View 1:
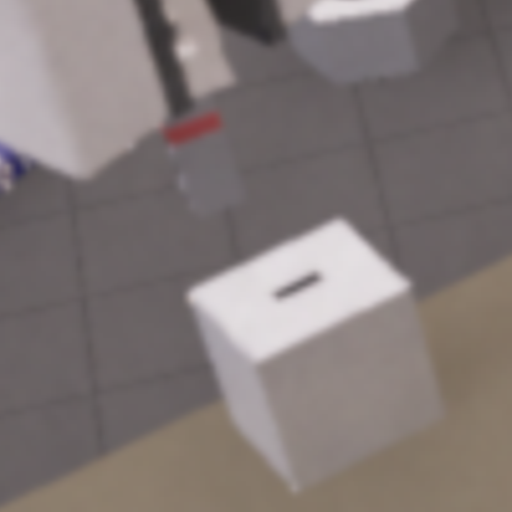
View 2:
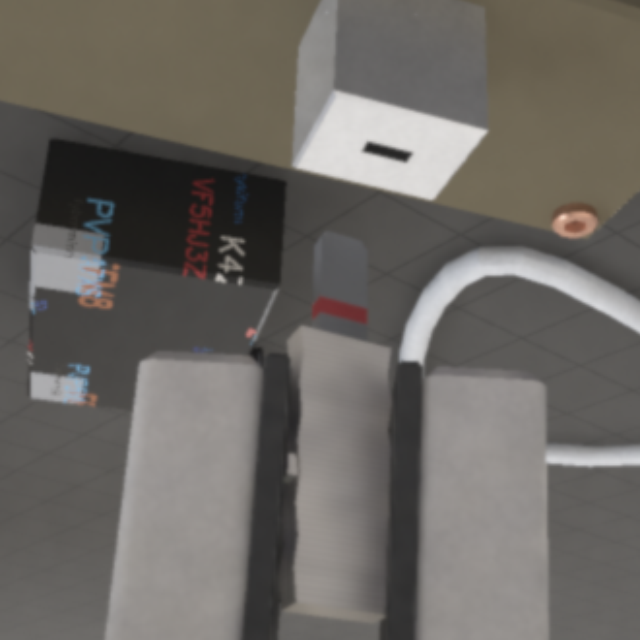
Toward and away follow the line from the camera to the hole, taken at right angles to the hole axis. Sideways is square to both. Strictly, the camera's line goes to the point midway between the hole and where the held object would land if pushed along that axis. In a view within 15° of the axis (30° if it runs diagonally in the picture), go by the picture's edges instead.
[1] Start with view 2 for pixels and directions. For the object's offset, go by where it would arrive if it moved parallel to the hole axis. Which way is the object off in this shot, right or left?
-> It's off to the left.

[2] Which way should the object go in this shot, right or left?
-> It should go right.

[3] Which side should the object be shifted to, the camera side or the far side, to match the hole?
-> The far side, 1.5 mm.

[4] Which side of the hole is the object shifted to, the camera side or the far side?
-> The camera side, 1.5 mm.

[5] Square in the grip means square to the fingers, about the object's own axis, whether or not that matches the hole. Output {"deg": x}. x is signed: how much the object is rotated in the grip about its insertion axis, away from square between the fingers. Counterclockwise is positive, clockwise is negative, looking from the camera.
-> {"deg": -25}

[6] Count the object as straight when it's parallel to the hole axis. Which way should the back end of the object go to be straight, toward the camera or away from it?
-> Away from the camera, by 3°.

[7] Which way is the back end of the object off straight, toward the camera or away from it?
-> Toward the camera, by 3°.

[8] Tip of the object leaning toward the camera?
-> No

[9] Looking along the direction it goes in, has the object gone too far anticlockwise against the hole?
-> No

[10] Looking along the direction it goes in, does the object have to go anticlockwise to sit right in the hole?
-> Yes

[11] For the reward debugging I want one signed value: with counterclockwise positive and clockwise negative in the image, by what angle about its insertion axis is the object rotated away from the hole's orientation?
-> -7°
